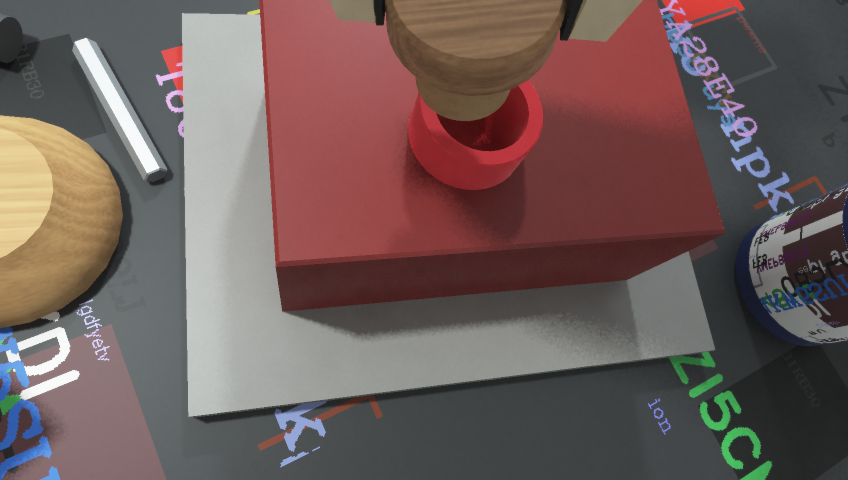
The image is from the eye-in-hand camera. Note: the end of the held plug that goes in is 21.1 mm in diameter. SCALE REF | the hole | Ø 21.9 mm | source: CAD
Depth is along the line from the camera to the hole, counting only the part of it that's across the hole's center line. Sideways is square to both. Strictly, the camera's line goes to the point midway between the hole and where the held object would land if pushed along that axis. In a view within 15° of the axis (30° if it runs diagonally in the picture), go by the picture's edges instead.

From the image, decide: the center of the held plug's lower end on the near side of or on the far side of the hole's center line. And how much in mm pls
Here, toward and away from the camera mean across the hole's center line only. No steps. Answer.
Near side, 4.7 mm
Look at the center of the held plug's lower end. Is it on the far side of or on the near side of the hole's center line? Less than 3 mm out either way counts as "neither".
Near side
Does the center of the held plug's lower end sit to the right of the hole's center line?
No
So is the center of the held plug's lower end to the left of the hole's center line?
Yes
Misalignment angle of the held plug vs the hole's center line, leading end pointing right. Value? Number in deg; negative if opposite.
+9
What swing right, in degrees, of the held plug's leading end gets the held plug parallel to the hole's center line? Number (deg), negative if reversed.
-9
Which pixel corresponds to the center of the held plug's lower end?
(463, 78)
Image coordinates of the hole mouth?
(482, 106)
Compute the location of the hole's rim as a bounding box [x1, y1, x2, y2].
[434, 64, 528, 151]
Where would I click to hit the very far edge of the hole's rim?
(500, 70)
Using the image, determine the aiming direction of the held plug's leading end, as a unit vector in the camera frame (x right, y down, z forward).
[-0.02, 0.32, 0.95]
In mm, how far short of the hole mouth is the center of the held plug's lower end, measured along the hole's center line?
12.0 mm
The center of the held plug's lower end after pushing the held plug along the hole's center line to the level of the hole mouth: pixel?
(449, 109)
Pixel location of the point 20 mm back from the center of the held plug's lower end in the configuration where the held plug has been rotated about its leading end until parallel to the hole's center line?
(494, 12)
